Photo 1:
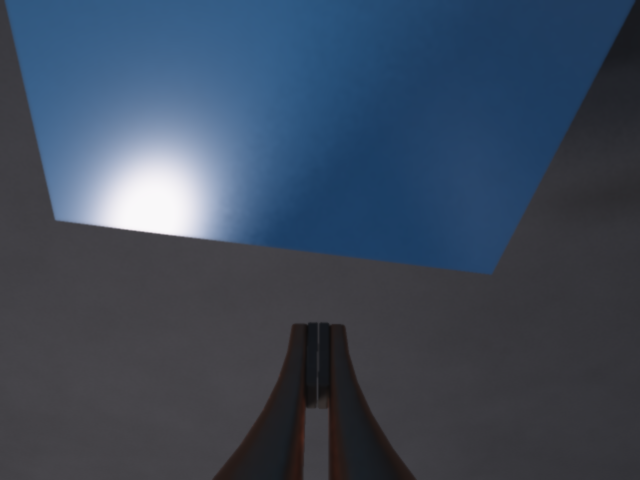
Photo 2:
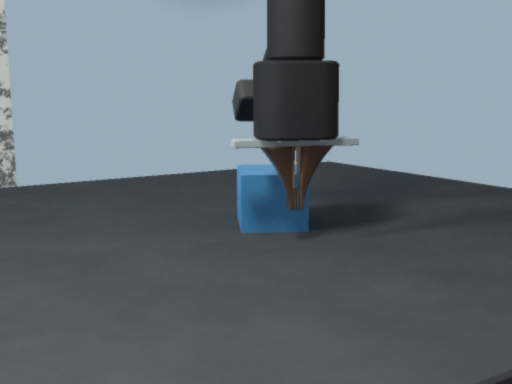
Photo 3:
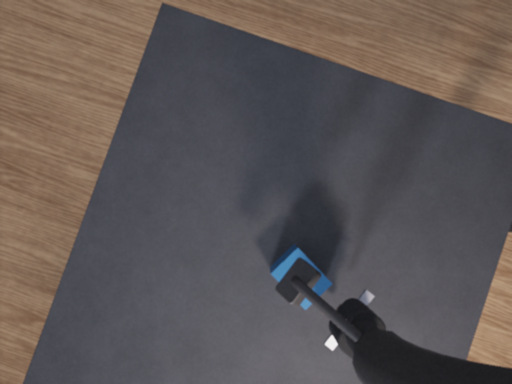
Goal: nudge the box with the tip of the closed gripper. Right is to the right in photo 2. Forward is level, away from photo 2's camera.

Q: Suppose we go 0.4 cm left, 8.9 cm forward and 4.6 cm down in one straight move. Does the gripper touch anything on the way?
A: Yes.
